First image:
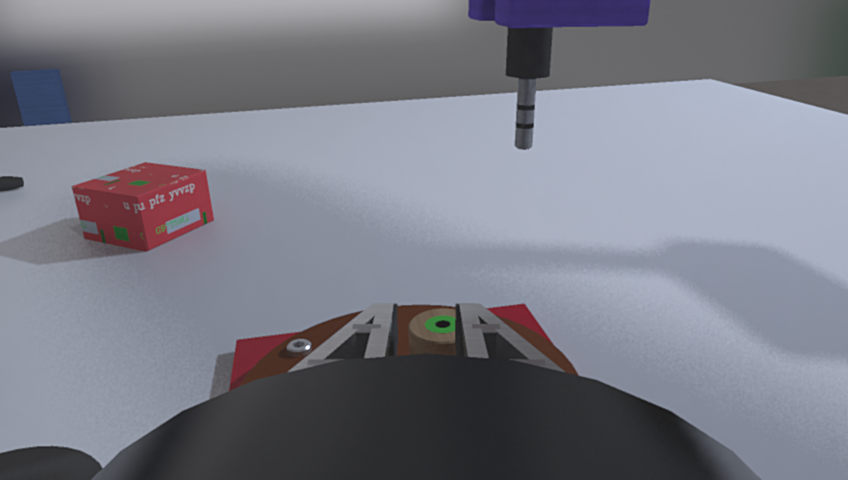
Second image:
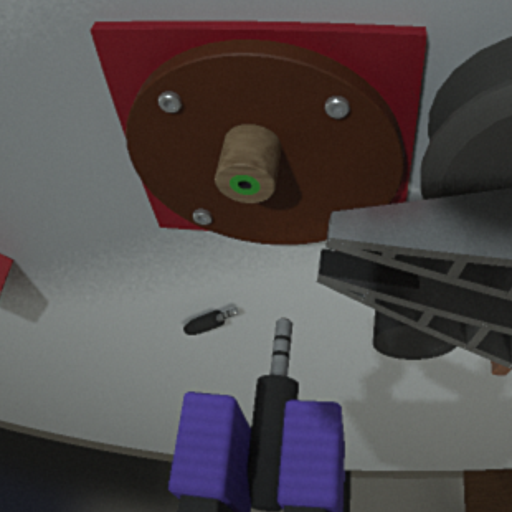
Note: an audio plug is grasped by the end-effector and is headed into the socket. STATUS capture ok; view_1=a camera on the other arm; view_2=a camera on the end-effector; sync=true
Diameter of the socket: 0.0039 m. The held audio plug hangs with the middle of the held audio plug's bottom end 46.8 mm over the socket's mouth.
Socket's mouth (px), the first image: (442, 324)
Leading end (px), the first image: (523, 148)
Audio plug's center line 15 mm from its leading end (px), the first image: (527, 70)
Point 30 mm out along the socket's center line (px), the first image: (439, 207)
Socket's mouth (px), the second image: (244, 185)
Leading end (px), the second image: (284, 320)
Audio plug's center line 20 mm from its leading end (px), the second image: (275, 411)
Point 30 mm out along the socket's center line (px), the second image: (227, 280)
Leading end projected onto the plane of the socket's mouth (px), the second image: (304, 153)
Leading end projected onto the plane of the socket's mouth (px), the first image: (519, 353)
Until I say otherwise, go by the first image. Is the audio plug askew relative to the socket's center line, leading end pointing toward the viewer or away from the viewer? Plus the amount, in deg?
1 degree toward
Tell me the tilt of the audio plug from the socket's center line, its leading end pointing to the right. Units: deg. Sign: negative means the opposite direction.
-2
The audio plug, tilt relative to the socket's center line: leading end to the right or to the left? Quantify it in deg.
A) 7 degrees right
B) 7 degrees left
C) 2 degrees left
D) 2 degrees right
C
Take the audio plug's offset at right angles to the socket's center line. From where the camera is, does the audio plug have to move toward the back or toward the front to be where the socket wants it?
back
